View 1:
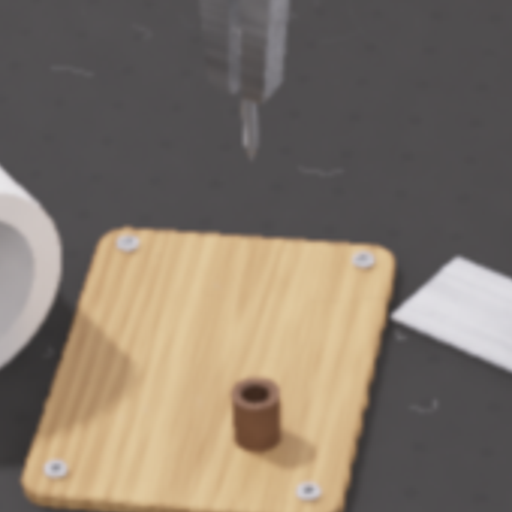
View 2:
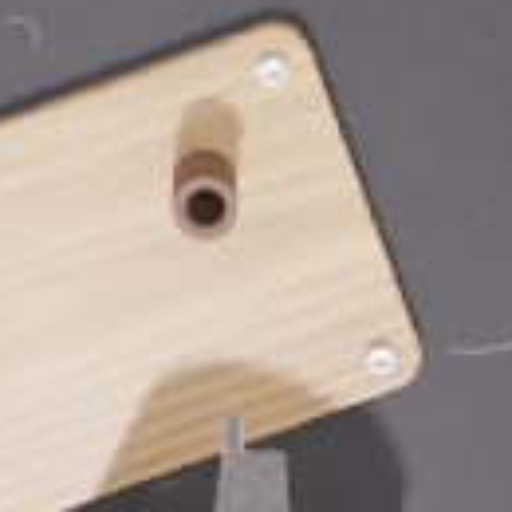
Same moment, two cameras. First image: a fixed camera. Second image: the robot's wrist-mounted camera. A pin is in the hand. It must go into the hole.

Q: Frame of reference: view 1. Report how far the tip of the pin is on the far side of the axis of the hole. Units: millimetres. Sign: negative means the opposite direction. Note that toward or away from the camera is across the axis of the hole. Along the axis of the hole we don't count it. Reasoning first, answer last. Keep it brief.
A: View 1: leading end at (251, 159), hole at (255, 392)
View 2: leading end at (229, 405), hole at (205, 209)
Let g be the gap along the axis, d the offset away from view 1's camera, and s the offset to the right in view 1
s ≈ 1.1 mm
In view 1 it looks 35.9 mm out along the axis: 0.76 g + 0.65 d = 35.9
In view 2 it looks 1.4 mm across the axis (right is positive): -0.87 d - 0.49 s = 1.4
Solving: g = 49.1 mm, d = -2.2 mm
=> -2.2

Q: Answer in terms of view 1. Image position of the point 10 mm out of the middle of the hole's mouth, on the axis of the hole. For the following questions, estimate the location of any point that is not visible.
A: (253, 346)

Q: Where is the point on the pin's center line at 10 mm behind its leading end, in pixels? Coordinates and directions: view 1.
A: (249, 107)

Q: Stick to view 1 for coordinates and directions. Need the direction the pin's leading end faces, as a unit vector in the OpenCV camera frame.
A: [0.11, 0.73, 0.67]

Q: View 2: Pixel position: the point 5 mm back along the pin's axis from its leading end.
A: (231, 435)

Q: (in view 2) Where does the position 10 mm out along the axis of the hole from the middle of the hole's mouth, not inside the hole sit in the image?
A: (207, 243)

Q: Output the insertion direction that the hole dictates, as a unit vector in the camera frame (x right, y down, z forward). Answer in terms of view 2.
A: [-0.06, -0.18, 0.98]

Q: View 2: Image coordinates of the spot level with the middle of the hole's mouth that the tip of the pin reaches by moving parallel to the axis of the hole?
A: (215, 192)

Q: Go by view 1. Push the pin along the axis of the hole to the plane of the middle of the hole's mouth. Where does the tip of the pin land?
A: (262, 400)
